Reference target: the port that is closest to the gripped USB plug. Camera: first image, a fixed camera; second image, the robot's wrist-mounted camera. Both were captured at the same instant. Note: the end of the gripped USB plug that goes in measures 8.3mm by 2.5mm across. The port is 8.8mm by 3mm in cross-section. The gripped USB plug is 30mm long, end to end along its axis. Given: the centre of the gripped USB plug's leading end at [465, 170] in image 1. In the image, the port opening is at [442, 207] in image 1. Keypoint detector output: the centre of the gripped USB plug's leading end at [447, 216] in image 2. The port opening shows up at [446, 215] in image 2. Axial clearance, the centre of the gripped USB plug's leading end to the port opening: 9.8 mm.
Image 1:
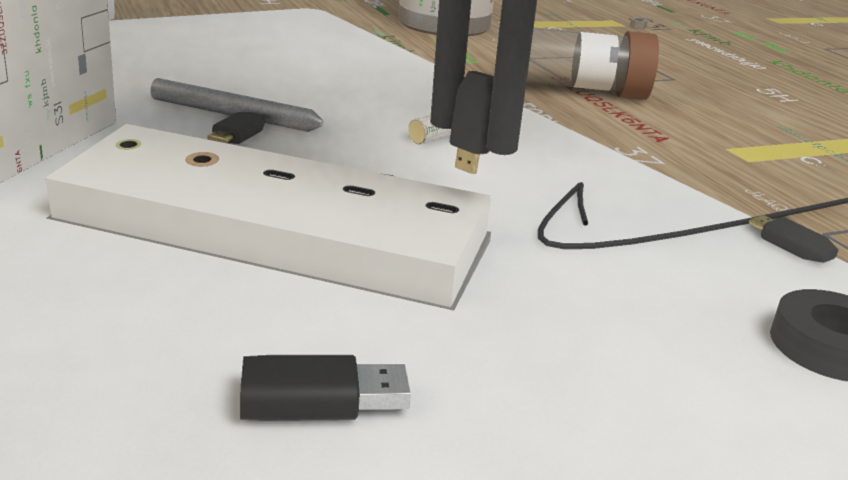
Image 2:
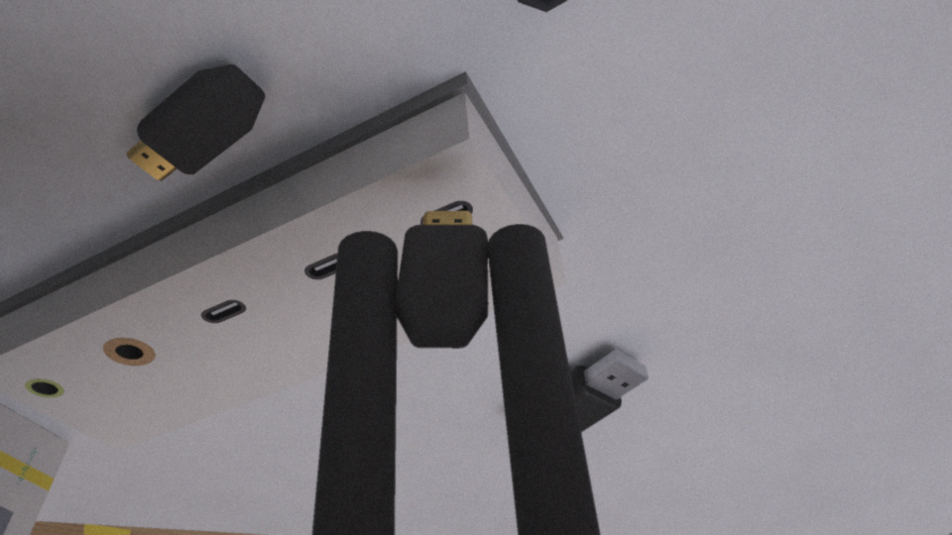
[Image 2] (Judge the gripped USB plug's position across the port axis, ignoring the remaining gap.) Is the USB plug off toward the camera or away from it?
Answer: toward
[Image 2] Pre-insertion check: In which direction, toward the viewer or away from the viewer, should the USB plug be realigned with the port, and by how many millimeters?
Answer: Away from the viewer, 9 mm
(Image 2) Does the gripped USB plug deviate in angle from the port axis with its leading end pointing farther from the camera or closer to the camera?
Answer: Farther
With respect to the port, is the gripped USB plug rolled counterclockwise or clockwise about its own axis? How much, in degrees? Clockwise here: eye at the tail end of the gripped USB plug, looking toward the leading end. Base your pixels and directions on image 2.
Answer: 28° clockwise
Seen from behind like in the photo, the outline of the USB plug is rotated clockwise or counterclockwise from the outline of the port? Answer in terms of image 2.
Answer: clockwise
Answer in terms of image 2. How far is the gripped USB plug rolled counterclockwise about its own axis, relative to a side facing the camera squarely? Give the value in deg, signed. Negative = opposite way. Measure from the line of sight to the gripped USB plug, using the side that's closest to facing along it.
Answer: 5
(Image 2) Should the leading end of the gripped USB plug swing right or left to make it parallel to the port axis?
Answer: Left
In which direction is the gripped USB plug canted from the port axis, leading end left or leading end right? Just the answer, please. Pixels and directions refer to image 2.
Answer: Right
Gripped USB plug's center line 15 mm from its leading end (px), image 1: [473, 122]
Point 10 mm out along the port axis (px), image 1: [444, 178]
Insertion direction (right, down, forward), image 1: [-0.06, 0.85, 0.52]
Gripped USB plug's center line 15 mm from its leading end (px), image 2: [444, 270]
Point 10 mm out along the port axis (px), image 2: [448, 254]
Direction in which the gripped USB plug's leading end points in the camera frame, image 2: [0.00, -0.61, 0.79]
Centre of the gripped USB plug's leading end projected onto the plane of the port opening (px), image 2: [445, 178]
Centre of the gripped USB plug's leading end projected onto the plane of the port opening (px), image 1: [462, 198]
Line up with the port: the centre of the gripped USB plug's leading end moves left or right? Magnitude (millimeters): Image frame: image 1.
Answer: 6 mm left
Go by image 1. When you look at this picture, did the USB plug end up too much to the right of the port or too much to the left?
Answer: right
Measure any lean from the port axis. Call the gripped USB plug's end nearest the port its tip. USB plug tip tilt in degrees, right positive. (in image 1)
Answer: -4
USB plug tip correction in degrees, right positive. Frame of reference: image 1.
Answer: 4
